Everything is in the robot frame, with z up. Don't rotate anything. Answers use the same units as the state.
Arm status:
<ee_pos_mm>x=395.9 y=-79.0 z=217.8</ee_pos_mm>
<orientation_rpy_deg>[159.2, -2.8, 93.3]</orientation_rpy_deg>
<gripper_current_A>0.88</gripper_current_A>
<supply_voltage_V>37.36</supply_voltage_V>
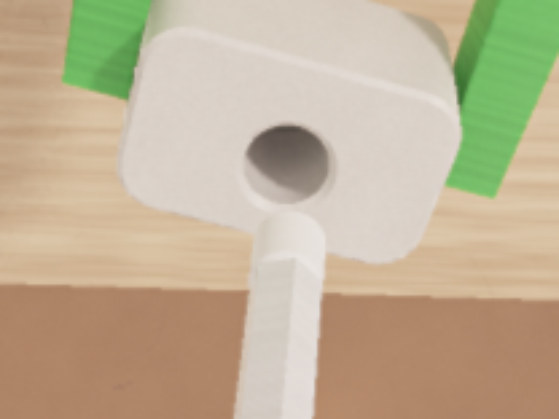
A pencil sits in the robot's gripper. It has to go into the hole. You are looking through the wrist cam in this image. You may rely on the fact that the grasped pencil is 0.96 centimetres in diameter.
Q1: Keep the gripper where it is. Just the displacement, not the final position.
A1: x=0.0 y=0.0 z=0.0
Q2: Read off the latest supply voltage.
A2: 37.36 V
